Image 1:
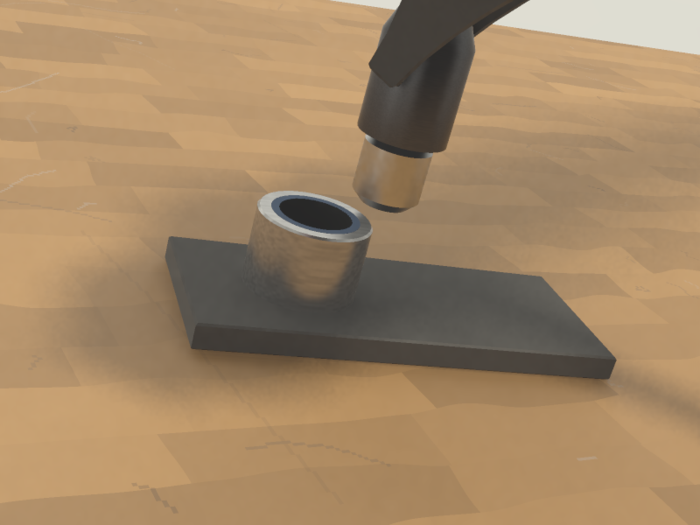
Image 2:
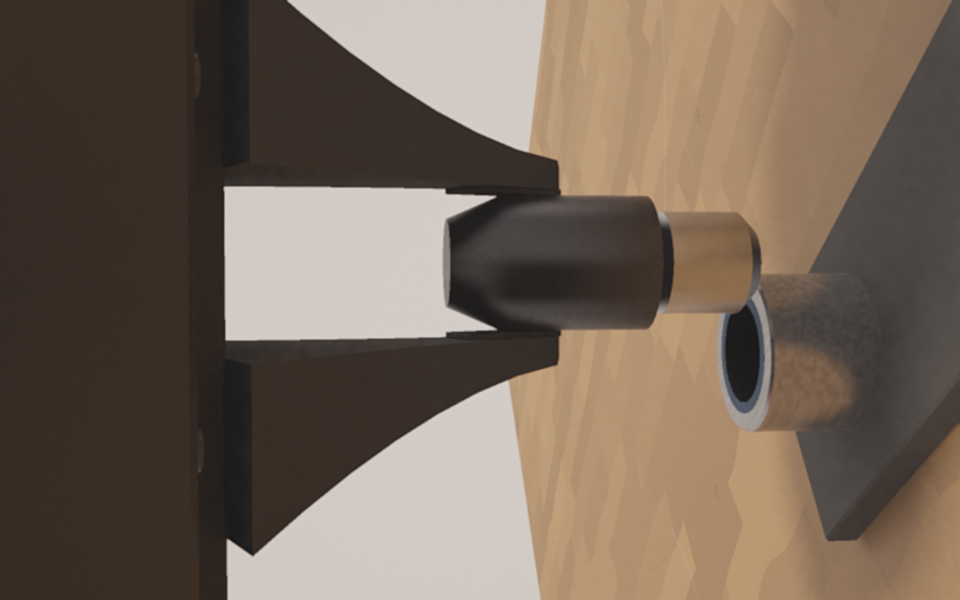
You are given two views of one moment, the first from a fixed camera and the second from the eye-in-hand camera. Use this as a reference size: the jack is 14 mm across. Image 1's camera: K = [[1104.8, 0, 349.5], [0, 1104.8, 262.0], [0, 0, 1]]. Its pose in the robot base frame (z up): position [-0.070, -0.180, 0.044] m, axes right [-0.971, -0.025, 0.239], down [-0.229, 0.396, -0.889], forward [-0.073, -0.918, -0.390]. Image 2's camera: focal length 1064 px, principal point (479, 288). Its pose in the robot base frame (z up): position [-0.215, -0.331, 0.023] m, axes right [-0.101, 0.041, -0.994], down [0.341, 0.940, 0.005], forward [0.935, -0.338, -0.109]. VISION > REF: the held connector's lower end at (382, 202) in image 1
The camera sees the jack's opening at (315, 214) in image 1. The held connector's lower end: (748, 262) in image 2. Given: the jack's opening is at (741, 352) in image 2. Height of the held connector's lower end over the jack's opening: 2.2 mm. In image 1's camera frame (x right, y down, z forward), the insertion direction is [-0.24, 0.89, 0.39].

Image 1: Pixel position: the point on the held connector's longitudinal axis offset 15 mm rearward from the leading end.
(403, 129)

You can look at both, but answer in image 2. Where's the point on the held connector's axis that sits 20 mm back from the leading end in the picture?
(598, 262)

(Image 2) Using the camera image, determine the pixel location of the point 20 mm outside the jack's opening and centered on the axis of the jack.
(601, 354)

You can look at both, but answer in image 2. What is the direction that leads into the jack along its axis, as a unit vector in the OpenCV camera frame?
[0.99, 0.00, 0.11]

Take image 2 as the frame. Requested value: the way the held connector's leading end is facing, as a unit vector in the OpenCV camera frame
[0.99, 0.00, 0.11]

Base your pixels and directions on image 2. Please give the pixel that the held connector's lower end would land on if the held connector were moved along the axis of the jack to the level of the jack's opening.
(764, 262)

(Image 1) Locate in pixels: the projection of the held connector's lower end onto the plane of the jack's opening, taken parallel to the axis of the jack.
(380, 213)

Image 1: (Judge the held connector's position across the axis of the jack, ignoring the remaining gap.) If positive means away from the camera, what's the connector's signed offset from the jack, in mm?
+9.4 mm

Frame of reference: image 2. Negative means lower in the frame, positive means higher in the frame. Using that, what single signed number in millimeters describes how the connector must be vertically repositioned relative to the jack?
-12.1 mm

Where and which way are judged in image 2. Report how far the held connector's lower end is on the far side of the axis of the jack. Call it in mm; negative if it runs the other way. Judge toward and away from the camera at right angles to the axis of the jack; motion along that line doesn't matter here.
-8.9
